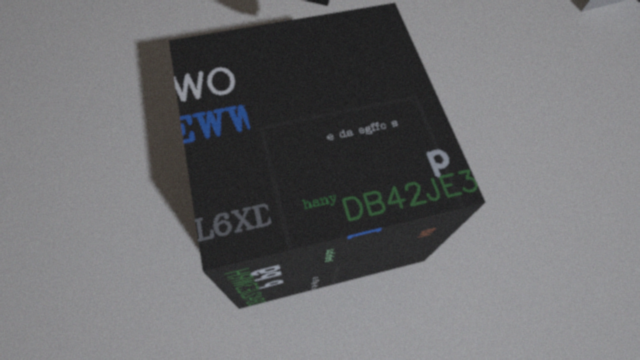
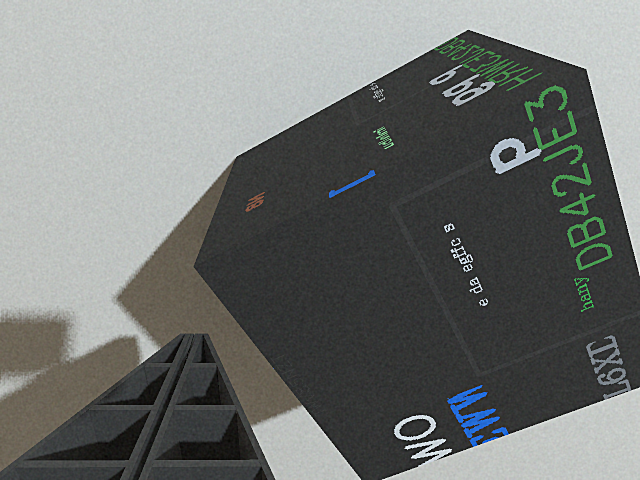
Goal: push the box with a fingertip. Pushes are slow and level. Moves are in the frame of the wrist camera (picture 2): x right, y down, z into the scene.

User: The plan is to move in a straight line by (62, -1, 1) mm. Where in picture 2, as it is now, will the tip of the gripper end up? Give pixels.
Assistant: (393, 347)

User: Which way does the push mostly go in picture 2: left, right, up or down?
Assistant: right

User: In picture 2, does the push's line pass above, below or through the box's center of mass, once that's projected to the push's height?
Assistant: Below it

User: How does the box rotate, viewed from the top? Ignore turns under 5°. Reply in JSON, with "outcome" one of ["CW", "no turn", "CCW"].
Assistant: {"outcome": "CCW"}
